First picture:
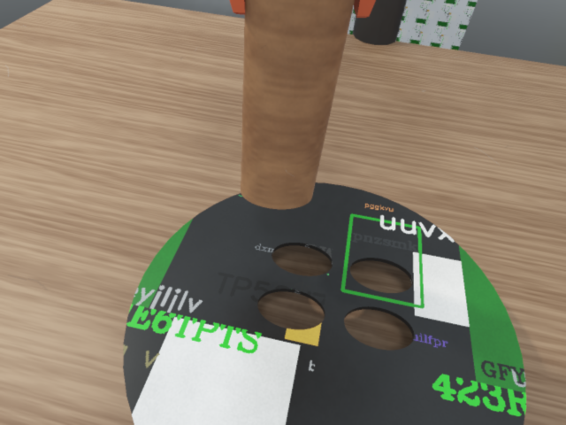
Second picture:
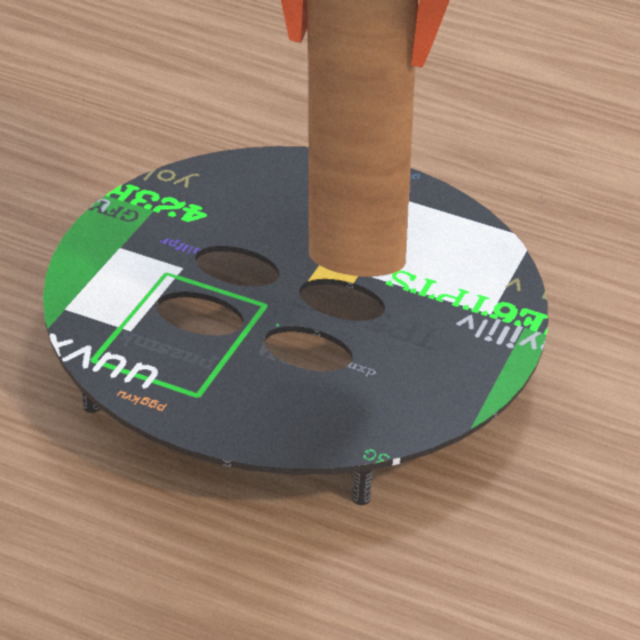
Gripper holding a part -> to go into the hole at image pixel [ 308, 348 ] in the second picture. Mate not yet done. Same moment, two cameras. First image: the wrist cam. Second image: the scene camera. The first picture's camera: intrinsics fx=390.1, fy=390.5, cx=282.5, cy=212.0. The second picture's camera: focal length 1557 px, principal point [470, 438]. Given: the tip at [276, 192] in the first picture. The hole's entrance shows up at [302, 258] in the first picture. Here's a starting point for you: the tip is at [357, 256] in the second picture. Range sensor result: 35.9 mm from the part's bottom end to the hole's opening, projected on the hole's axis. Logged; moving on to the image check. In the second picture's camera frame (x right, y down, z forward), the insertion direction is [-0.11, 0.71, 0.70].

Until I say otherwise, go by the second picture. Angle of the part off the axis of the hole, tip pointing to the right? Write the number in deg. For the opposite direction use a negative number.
2
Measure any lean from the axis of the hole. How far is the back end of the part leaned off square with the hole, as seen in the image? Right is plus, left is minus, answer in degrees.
-2°
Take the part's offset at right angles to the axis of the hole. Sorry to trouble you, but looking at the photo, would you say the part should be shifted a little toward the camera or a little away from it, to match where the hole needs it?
away
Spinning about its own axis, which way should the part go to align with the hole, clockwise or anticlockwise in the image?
It should go clockwise.
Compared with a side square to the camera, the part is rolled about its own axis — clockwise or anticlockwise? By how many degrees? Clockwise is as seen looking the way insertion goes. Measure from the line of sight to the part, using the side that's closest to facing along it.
11 degrees clockwise
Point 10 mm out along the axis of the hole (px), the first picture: [304, 243]
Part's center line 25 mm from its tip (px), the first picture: [283, 133]
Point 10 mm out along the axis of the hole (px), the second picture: [309, 320]
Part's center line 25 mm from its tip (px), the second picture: [359, 175]
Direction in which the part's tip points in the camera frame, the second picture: [-0.07, 0.72, 0.69]
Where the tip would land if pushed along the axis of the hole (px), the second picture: [350, 360]
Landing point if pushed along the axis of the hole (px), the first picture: [273, 254]
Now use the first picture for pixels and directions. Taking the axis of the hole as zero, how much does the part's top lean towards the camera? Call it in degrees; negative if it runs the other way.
0
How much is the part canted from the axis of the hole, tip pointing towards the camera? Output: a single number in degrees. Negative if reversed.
0
